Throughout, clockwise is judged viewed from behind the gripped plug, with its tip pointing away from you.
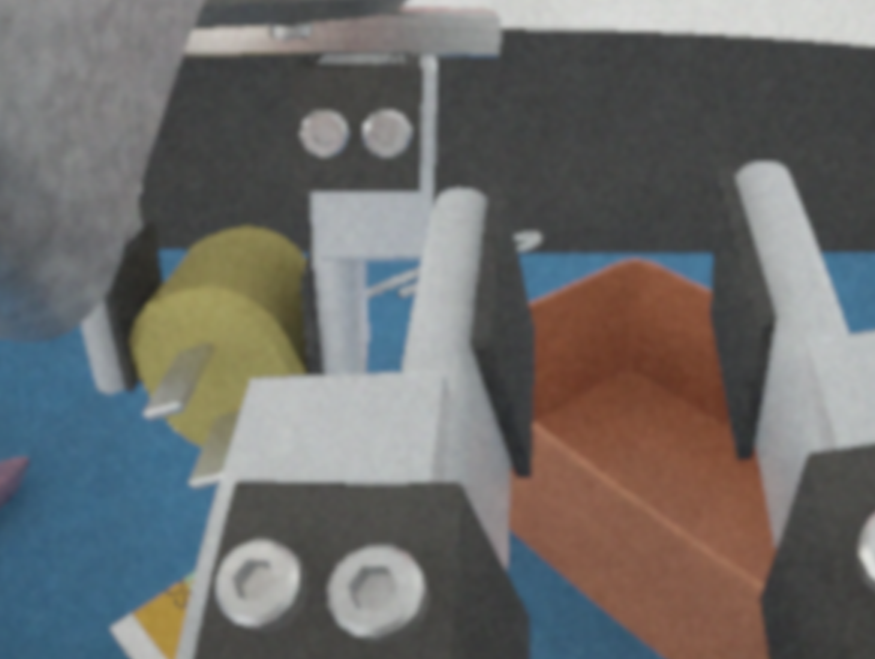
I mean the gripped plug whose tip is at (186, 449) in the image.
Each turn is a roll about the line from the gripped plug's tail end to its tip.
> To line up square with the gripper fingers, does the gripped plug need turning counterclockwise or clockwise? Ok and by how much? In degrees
Counterclockwise, 20°
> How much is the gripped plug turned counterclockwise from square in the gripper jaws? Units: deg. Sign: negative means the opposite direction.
-20
